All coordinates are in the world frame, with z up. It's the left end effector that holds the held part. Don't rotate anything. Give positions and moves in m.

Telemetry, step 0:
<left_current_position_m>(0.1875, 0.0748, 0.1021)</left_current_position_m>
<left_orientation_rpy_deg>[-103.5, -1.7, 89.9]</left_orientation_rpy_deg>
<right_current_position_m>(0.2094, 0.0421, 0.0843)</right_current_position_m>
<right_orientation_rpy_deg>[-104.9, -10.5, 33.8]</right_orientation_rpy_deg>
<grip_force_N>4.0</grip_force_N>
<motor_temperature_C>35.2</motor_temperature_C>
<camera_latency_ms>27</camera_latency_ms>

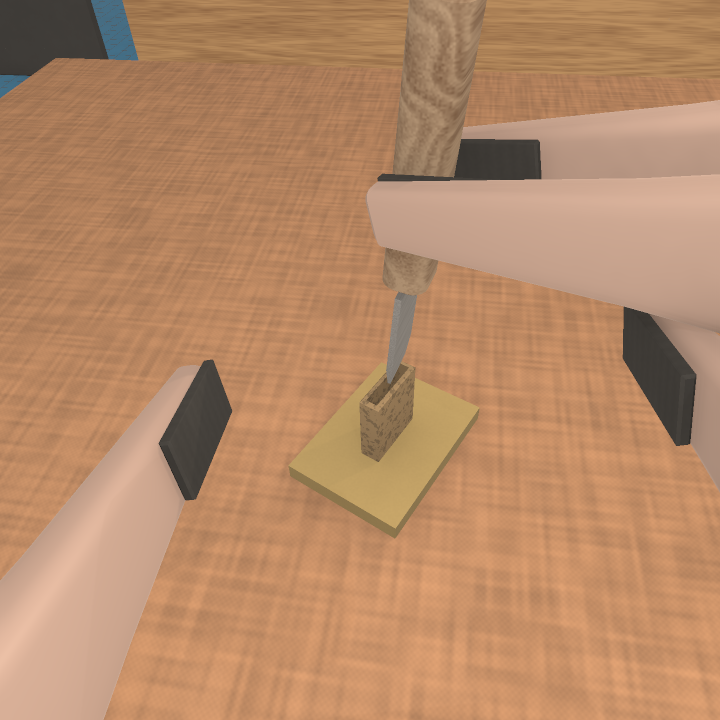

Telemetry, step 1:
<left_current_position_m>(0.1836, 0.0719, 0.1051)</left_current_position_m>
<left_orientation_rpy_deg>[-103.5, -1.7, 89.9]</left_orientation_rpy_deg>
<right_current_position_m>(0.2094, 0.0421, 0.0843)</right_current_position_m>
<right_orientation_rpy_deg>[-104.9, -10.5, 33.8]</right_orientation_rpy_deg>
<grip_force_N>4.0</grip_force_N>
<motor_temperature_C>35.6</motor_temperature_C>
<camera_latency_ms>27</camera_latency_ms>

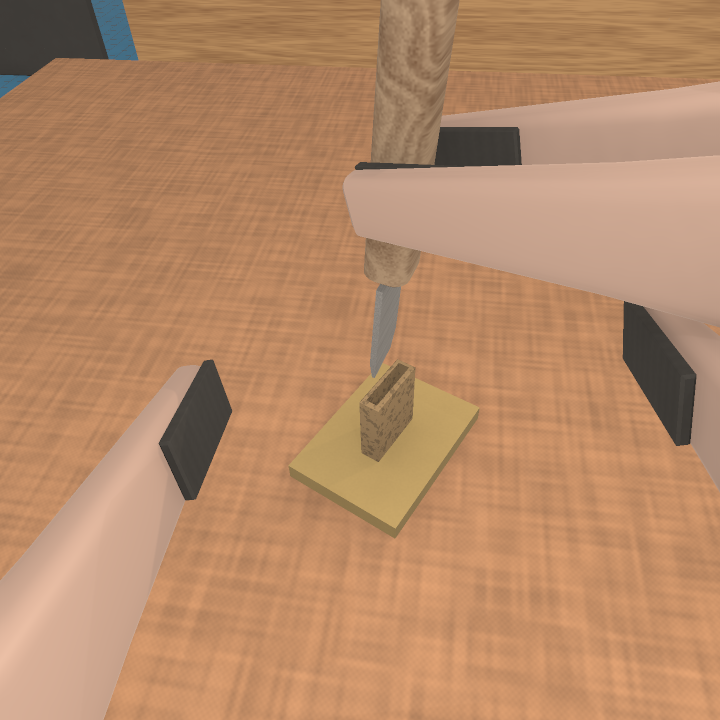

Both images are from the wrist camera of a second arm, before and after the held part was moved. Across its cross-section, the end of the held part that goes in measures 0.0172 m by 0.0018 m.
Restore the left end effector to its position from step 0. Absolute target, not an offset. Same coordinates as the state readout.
(0.1875, 0.0748, 0.1021)
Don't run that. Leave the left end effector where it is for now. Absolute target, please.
(0.1836, 0.0719, 0.1051)
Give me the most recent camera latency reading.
27 ms
